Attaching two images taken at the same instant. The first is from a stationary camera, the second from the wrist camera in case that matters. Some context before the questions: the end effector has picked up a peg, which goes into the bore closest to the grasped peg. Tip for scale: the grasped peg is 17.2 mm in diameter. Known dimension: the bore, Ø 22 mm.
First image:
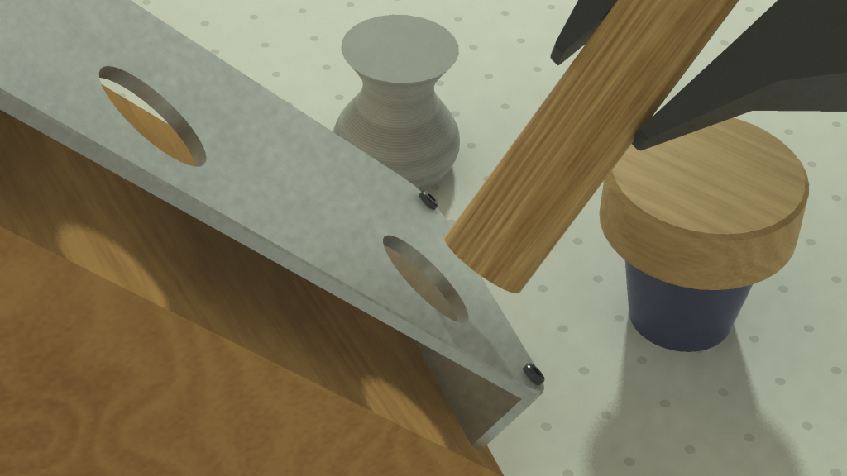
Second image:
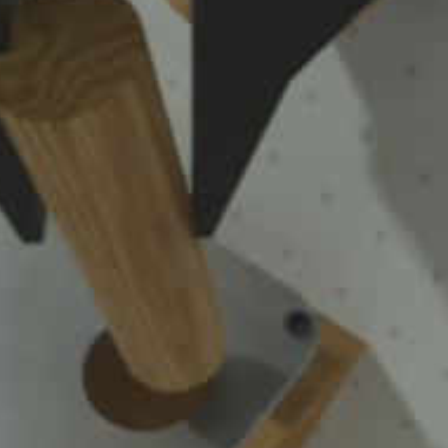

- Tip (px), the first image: (482, 264)
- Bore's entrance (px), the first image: (426, 278)
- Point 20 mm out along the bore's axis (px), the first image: (502, 204)
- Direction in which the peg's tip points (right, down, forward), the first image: [-0.57, 0.79, 0.22]
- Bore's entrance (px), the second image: (145, 372)
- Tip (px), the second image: (175, 342)
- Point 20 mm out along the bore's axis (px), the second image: (140, 317)
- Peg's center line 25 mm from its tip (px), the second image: (145, 265)
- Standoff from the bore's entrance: 9.6 mm
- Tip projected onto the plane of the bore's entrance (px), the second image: (176, 367)
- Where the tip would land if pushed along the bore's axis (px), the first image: (446, 299)

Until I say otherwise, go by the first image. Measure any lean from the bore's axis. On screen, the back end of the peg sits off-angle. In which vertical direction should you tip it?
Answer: Down

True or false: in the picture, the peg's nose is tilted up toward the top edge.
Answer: False
